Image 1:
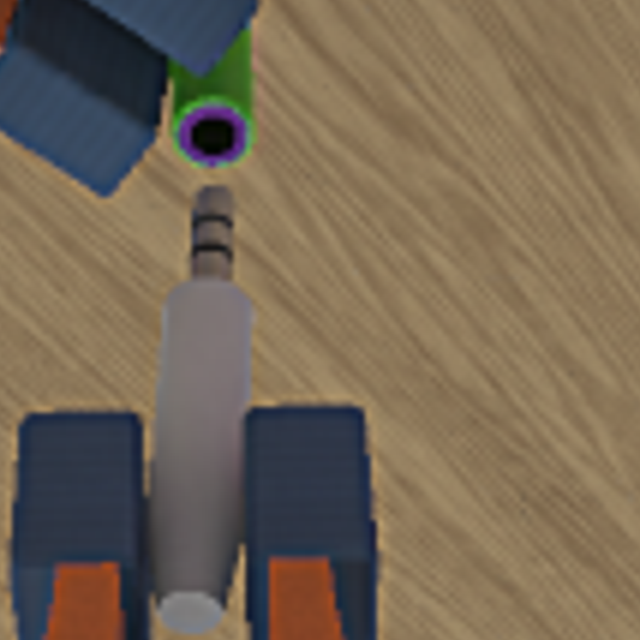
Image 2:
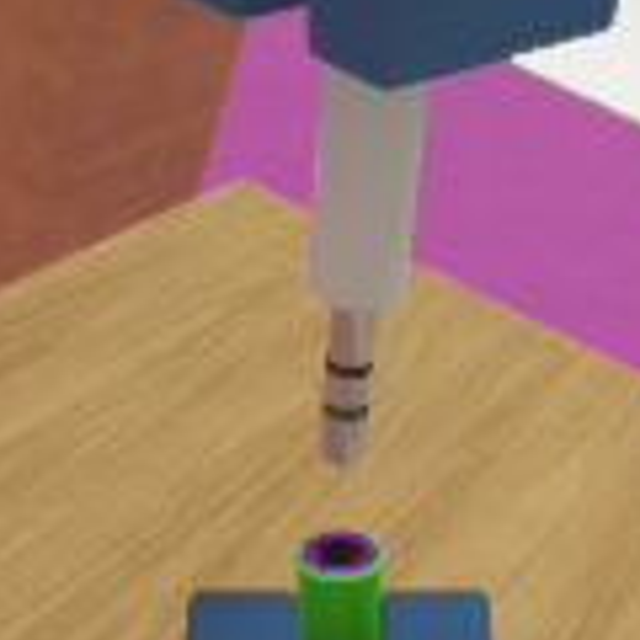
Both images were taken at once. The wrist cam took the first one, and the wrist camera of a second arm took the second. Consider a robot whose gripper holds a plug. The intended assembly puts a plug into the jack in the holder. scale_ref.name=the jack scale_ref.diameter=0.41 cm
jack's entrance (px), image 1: (213, 135)
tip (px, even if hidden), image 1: (214, 196)
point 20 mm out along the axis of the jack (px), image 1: (216, 279)
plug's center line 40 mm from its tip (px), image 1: (193, 562)
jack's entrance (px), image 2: (339, 552)
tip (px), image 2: (340, 458)
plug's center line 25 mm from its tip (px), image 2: (369, 140)
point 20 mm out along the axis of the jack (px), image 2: (336, 321)
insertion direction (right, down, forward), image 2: [0.00, 0.78, 0.63]
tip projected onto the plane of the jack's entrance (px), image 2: (341, 551)
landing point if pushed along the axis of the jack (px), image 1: (213, 138)

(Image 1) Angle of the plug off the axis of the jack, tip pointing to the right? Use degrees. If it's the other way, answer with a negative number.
3

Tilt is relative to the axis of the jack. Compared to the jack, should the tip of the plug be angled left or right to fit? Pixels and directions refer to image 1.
Left.

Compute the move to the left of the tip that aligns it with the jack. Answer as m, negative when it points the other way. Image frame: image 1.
0.0000

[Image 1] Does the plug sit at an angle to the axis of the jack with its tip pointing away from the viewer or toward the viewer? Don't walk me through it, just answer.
toward

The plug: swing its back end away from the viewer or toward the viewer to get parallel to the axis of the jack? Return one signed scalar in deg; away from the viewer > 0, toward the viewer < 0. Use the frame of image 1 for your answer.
-4

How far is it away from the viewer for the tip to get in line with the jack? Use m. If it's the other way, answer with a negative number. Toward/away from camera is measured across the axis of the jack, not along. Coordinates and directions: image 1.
-0.0002

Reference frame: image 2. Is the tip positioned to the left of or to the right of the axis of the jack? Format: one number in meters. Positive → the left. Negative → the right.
-0.0002
